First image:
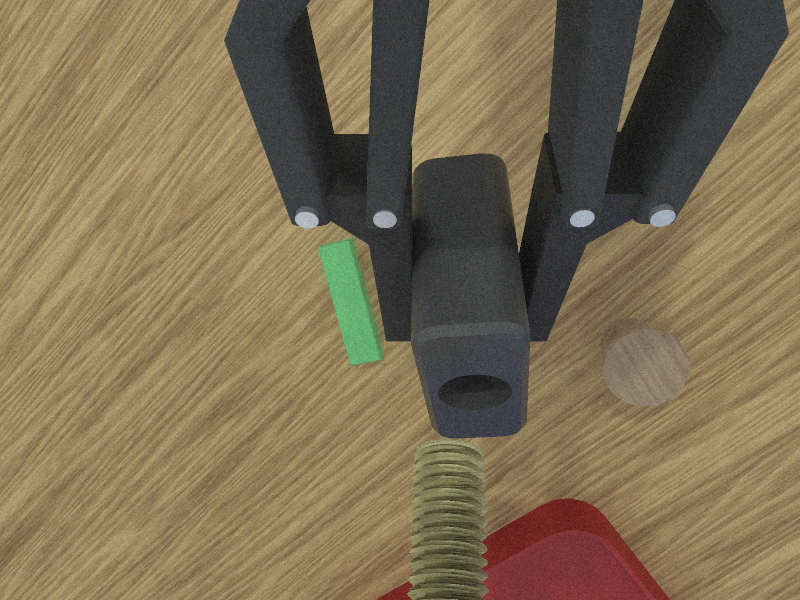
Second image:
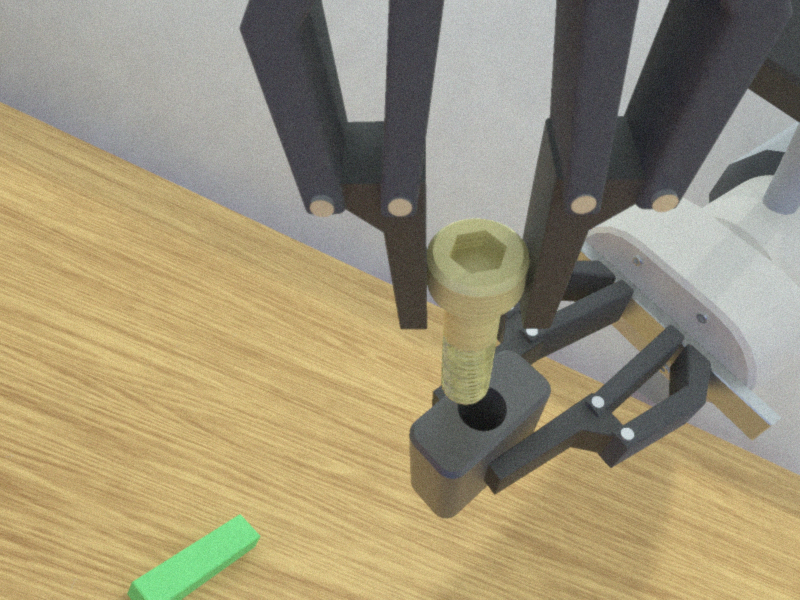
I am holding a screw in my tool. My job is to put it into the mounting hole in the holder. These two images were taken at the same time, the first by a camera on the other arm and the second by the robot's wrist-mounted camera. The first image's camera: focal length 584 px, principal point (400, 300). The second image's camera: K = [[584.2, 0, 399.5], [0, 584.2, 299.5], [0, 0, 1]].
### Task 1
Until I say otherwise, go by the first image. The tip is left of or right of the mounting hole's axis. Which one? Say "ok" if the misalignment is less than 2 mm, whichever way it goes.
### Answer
left
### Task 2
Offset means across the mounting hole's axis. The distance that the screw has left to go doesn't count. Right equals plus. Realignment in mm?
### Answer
6 mm
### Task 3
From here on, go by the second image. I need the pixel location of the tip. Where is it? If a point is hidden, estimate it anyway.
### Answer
(464, 383)
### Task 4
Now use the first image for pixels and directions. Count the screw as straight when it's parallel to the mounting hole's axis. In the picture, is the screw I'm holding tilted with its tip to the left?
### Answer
No
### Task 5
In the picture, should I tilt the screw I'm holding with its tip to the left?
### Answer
Yes
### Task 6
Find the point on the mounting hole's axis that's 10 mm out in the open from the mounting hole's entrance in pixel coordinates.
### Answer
(477, 433)
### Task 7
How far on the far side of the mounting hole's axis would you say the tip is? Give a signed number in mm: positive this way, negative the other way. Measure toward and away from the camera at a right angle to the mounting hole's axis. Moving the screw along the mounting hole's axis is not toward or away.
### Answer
3
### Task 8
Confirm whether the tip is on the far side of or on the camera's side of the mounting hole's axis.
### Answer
far side
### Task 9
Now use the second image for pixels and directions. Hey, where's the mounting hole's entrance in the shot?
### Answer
(482, 407)
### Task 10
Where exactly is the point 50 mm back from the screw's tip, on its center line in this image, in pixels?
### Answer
(473, 293)
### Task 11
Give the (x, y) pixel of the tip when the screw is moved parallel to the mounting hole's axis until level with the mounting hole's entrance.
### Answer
(462, 399)
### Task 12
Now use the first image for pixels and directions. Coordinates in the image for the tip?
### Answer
(449, 452)
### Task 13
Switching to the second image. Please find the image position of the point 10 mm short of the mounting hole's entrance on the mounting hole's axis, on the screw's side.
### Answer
(484, 395)
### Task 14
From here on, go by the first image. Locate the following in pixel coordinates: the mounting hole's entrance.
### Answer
(474, 393)
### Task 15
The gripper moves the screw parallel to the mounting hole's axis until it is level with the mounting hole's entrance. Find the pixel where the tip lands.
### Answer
(447, 401)
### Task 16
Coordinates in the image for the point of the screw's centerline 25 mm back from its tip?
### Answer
(448, 571)
